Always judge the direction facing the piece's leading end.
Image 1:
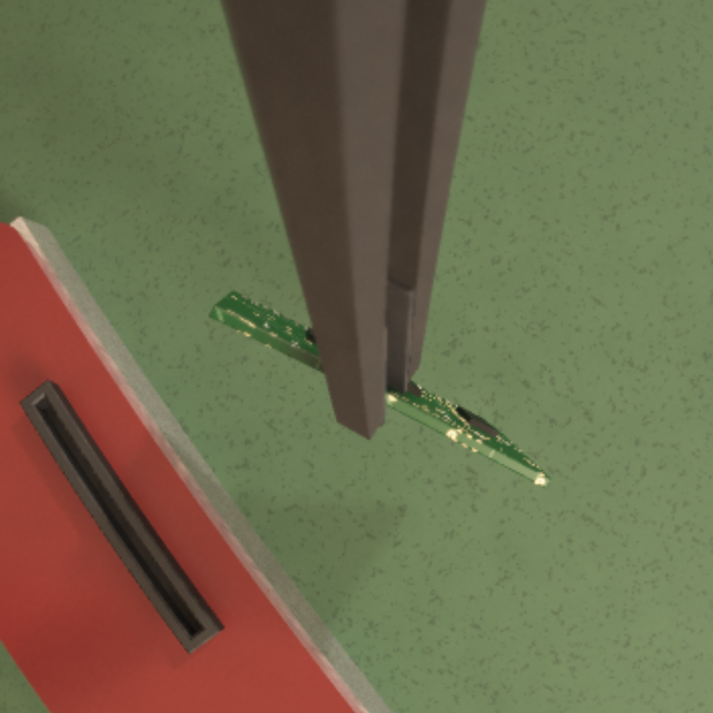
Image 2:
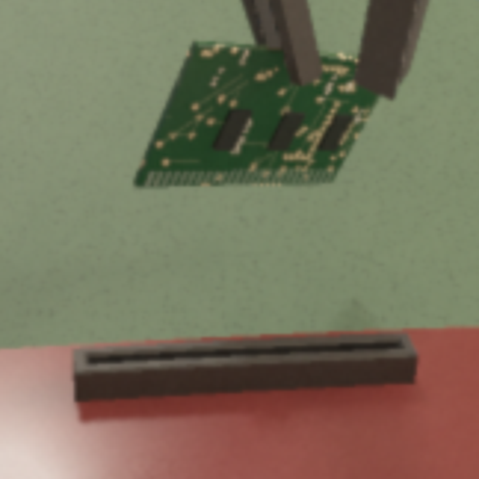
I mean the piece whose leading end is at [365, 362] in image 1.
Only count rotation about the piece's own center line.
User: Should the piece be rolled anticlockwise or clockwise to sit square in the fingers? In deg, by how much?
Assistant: 13° anticlockwise
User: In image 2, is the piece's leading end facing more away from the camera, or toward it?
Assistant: Away
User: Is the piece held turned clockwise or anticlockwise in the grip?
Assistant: Clockwise
